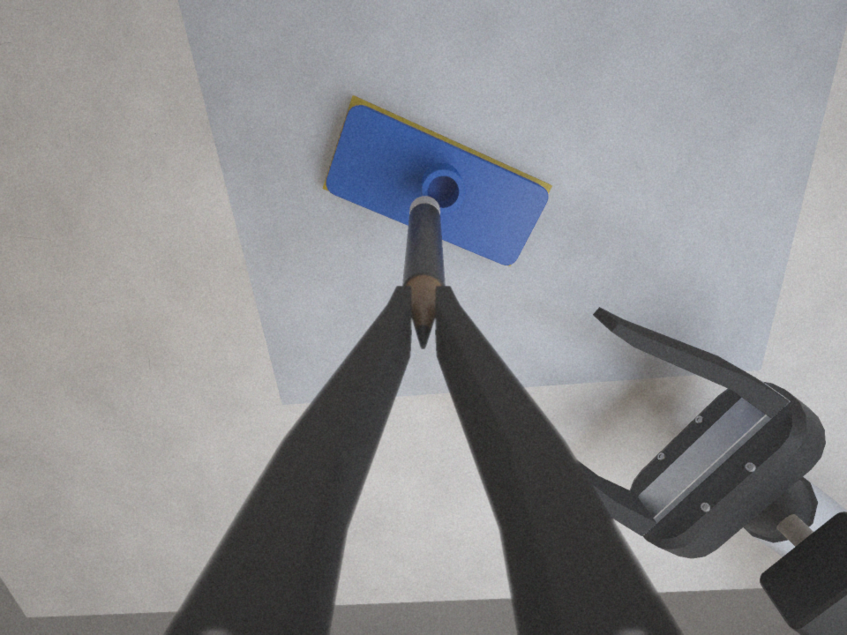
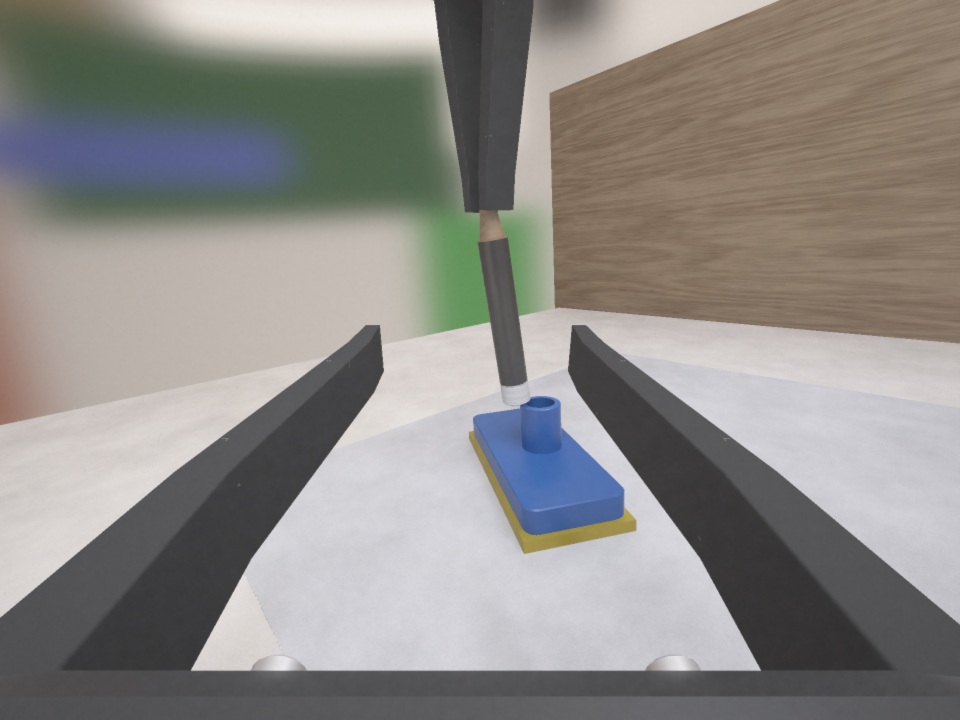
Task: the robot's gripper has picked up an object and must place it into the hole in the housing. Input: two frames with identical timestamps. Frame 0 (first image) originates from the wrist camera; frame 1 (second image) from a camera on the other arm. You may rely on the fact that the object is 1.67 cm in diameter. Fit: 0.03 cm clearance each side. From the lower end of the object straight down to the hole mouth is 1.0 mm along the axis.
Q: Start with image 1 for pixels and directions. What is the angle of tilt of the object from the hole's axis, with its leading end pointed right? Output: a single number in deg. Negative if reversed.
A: 0
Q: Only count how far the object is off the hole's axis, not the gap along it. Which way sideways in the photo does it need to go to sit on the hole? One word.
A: right
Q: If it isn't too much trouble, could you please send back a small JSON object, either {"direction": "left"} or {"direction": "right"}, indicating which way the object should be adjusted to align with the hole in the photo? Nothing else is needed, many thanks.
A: {"direction": "right"}
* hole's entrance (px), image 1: (443, 192)
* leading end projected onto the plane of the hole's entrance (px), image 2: (516, 402)
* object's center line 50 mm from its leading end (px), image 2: (504, 321)
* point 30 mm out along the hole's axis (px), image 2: (538, 353)
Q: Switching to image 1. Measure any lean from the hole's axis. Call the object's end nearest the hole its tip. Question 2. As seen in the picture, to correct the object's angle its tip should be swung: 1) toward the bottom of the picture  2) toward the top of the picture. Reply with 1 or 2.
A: 1
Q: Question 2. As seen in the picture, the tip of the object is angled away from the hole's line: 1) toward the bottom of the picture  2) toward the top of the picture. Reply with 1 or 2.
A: 2
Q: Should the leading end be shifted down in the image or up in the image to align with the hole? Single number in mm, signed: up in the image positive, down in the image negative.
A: 10
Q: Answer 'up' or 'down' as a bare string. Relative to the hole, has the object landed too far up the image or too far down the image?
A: down
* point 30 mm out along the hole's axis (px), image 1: (445, 202)
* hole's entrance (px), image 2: (540, 402)
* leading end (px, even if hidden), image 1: (424, 210)
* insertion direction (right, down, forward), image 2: [0.07, 0.97, 0.24]
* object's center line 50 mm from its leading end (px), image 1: (424, 245)
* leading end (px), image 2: (516, 400)
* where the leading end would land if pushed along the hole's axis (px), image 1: (424, 210)
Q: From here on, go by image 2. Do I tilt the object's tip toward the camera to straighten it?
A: Yes.
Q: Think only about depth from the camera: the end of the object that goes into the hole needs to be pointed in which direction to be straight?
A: Toward the camera
